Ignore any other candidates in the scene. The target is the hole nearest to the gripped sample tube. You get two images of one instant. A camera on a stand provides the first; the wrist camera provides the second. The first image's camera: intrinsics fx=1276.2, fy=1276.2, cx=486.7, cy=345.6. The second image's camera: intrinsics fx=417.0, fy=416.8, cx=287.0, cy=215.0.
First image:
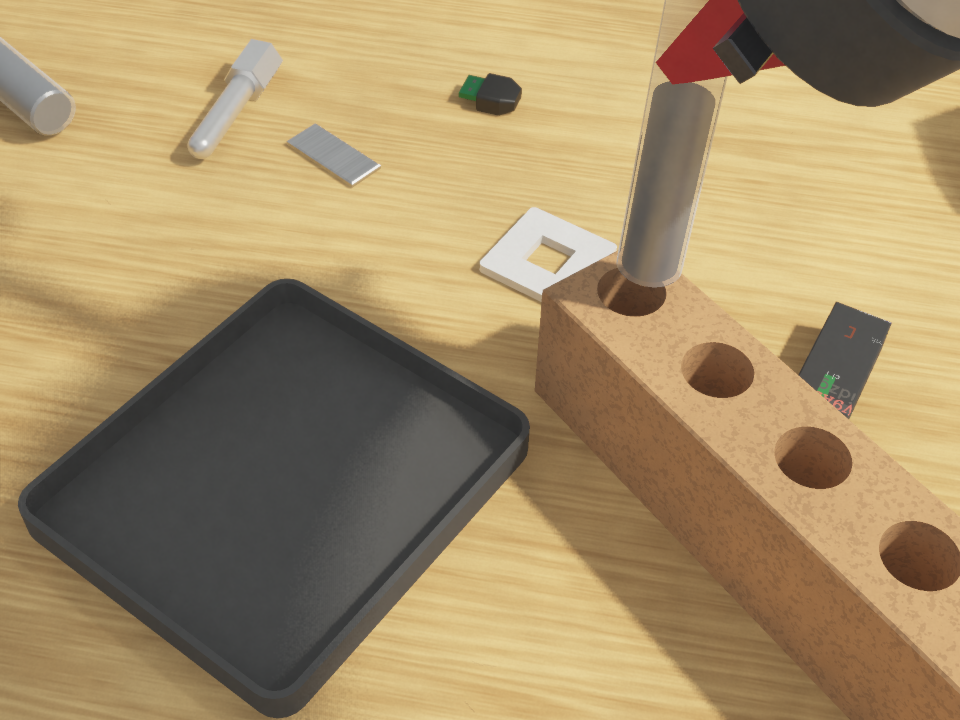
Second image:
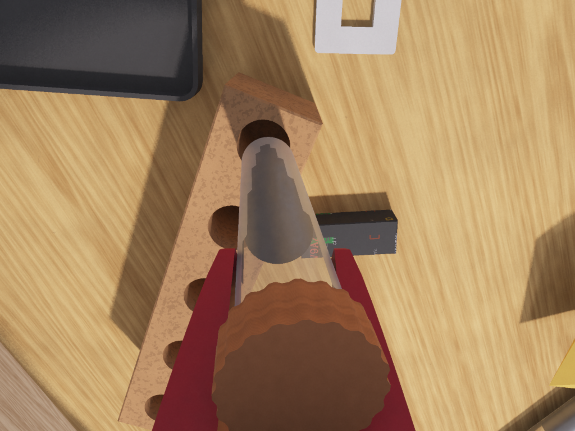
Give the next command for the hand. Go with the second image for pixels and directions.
Swing the gripped sample tube's tail end 5° left, pivoting on its leading end. Shift the gripped sample tube 3.1 mm left and 3.2 mm towards the camera. Then guide it straight in.
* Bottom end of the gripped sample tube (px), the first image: (648, 267)
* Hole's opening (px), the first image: (631, 291)
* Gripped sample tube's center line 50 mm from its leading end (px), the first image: (674, 142)
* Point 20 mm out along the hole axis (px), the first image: (638, 248)
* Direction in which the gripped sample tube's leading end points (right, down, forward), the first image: [-0.07, 0.71, 0.70]
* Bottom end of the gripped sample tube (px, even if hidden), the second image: (268, 162)
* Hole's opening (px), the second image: (263, 146)
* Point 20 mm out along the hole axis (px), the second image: (260, 159)
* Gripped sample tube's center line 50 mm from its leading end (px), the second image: (275, 210)
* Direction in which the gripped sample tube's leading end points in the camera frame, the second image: [-0.09, -0.41, 0.91]
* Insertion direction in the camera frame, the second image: [0.00, -0.41, 0.91]
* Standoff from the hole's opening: 11.4 mm
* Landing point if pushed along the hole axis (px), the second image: (269, 154)
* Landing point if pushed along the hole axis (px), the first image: (644, 291)
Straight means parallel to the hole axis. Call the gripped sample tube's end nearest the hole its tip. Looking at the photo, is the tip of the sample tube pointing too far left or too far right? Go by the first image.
It's pointing too far left.
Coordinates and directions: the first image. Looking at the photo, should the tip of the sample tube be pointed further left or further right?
It should be pointed further right.
